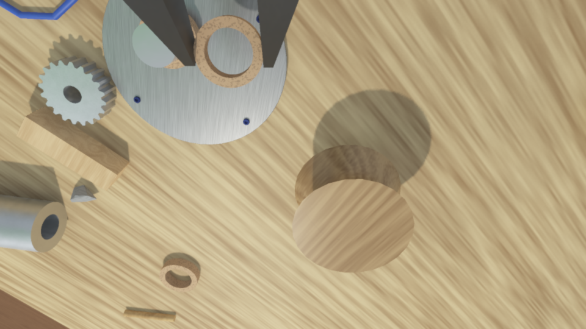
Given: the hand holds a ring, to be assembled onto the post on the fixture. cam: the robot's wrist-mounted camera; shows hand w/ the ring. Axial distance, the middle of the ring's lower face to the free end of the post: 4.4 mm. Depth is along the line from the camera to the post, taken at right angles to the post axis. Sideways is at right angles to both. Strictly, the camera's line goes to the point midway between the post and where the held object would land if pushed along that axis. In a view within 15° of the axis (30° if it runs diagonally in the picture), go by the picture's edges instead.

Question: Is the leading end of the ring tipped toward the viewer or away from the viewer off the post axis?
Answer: away

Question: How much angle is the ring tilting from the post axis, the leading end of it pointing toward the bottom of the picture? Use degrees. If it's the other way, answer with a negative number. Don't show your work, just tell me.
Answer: 0

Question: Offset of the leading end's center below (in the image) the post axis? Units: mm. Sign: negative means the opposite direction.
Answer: 20.3

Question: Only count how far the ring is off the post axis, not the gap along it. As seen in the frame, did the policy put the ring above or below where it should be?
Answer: Below

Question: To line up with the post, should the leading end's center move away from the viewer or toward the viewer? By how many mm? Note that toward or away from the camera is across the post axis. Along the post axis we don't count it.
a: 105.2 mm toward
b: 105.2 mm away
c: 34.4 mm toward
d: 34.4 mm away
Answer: d

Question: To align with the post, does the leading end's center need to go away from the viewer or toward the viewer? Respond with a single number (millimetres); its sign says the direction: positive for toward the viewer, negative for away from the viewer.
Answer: -34.4

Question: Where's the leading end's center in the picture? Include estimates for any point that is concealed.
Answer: (231, 50)

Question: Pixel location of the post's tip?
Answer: (153, 45)

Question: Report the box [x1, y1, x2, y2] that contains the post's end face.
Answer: [132, 22, 175, 67]

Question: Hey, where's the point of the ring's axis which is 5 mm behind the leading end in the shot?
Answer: (229, 52)

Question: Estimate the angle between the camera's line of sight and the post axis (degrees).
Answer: 27 degrees

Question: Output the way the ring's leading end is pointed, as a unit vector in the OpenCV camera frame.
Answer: [-0.03, -0.45, 0.89]

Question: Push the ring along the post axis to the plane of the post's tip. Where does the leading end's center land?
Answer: (233, 49)
